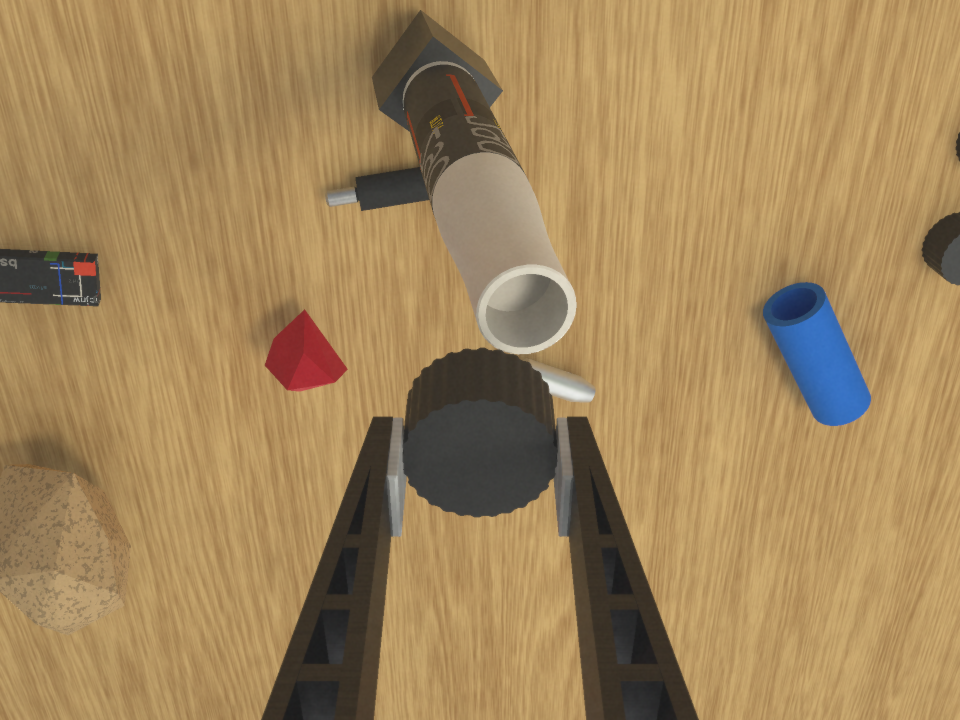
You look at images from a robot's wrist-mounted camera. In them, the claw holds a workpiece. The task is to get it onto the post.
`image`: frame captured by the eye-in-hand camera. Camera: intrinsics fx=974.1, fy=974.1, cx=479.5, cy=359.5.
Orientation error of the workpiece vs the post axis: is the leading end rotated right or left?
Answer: right
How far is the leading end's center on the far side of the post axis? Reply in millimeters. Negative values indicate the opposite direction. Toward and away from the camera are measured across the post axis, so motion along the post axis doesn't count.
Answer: 4.9
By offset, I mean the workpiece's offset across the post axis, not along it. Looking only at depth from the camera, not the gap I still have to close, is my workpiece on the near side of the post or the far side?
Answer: It's on the far side.
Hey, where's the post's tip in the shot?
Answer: (527, 311)
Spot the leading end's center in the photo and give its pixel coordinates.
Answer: (479, 407)
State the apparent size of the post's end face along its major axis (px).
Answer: 102 px
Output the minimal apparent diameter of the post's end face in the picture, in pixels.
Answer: 87 px
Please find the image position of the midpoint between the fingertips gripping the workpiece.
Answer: (479, 446)
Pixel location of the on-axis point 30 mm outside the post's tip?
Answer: (564, 402)
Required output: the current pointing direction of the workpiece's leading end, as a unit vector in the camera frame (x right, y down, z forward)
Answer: [0.00, -0.58, 0.81]
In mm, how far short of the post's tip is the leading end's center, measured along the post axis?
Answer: 17.1 mm
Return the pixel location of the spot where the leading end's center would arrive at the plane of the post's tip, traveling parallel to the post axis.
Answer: (465, 356)
